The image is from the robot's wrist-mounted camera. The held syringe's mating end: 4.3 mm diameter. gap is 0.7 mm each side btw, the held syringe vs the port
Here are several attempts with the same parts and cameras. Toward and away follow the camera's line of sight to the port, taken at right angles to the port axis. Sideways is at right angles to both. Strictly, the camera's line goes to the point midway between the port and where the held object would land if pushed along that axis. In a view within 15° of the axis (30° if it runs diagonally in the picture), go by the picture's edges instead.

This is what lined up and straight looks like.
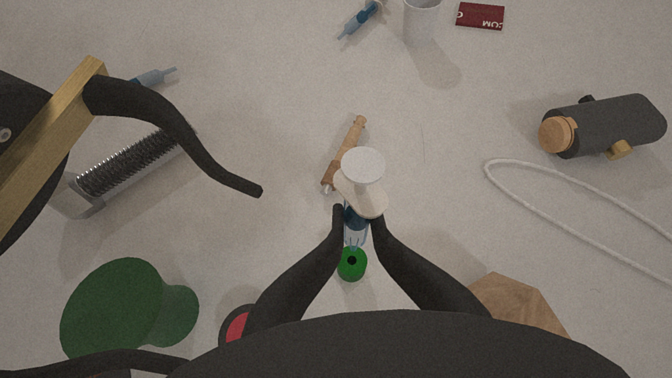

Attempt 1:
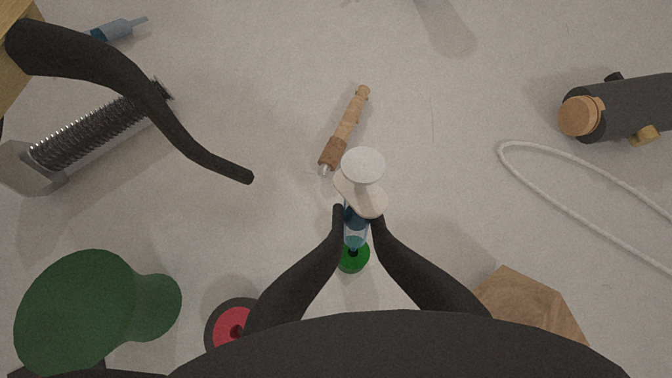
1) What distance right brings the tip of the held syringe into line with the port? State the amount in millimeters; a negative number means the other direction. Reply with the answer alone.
0.1
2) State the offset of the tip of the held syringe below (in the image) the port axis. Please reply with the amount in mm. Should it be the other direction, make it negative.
-1.3
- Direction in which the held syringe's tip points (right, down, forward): [0.00, 0.50, 0.86]

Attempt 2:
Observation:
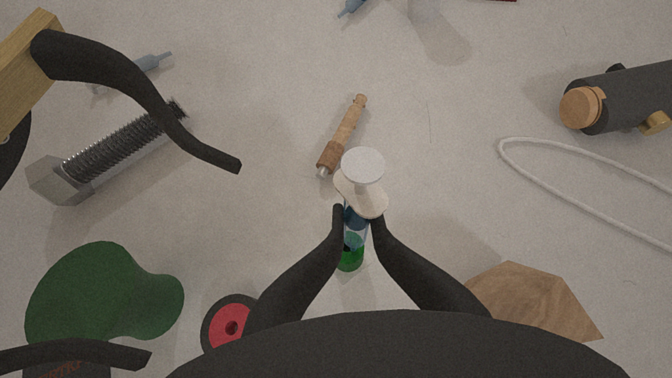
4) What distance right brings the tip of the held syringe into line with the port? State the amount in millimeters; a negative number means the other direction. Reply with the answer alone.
-3.3
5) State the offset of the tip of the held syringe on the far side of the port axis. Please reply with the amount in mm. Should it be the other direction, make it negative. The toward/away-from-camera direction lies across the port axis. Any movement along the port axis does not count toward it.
-1.2
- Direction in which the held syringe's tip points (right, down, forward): [0.00, 0.50, 0.86]

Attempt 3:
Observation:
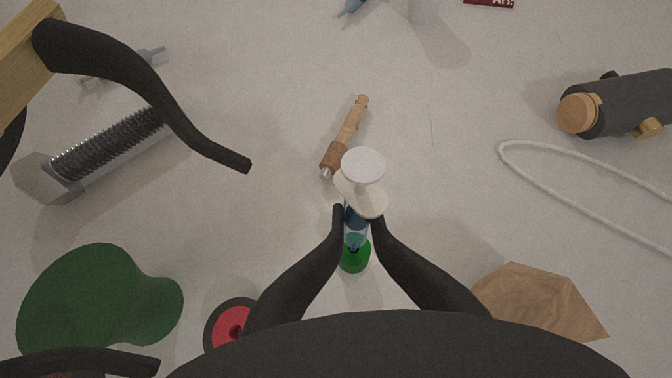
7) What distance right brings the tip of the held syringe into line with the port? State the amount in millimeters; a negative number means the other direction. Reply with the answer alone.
0.3
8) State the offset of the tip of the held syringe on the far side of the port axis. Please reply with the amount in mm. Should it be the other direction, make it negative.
-0.1
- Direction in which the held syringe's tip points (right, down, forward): [0.00, 0.50, 0.86]

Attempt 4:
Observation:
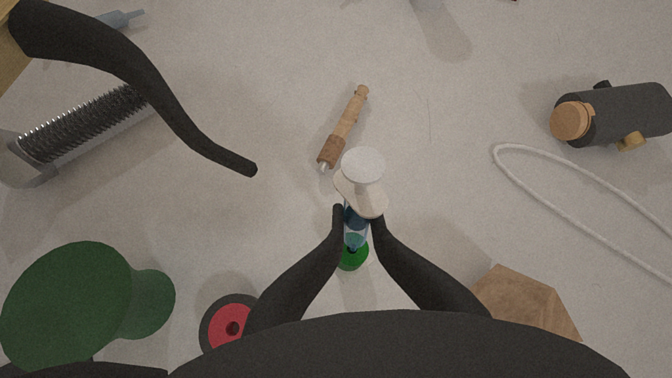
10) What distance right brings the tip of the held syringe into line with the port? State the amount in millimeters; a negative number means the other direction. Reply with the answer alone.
-0.5
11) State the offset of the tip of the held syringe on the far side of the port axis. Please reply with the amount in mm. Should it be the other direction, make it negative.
-0.1
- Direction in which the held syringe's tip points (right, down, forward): [0.00, 0.50, 0.86]

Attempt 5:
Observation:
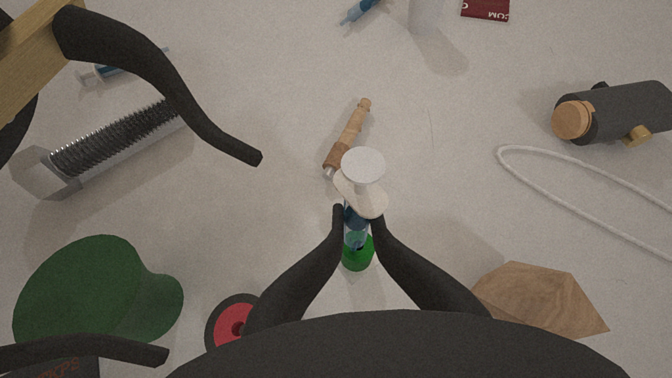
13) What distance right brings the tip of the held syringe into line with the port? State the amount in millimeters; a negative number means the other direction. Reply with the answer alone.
2.2
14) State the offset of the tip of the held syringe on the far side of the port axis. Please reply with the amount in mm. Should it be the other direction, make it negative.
-2.3
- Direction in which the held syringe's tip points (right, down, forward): [0.00, 0.50, 0.86]

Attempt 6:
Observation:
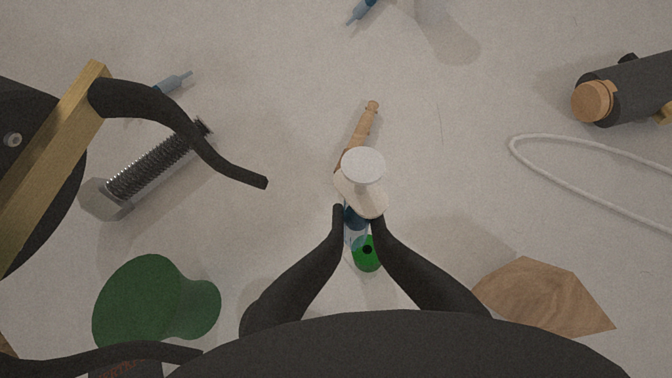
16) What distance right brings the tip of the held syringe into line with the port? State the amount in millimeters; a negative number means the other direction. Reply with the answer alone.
7.4
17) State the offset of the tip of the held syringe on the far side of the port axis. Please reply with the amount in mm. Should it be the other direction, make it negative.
-2.4
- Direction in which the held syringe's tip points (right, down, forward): [0.00, 0.50, 0.86]

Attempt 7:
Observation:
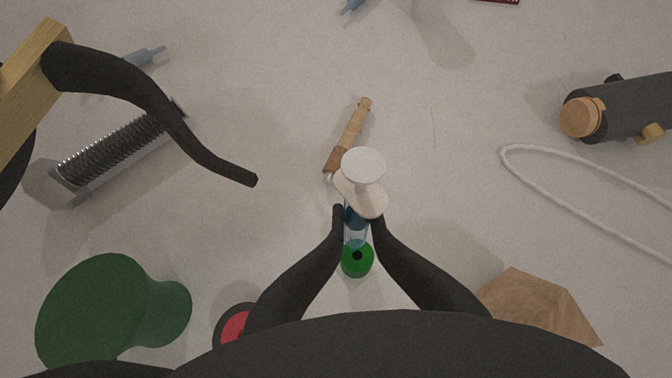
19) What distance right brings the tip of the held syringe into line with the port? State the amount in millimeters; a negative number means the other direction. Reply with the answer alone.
2.7
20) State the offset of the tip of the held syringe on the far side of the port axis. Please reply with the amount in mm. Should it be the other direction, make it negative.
1.6
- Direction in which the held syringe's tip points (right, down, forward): [0.00, 0.50, 0.86]
